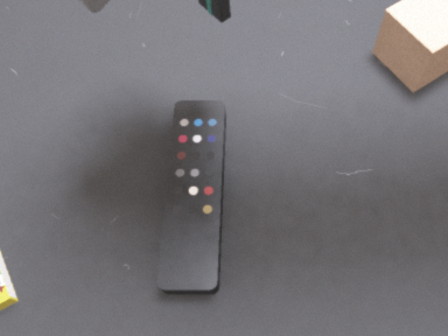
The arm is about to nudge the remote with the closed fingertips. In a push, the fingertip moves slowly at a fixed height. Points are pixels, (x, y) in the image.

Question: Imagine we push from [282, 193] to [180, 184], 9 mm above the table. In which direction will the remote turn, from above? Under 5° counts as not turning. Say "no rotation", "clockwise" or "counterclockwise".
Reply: counterclockwise
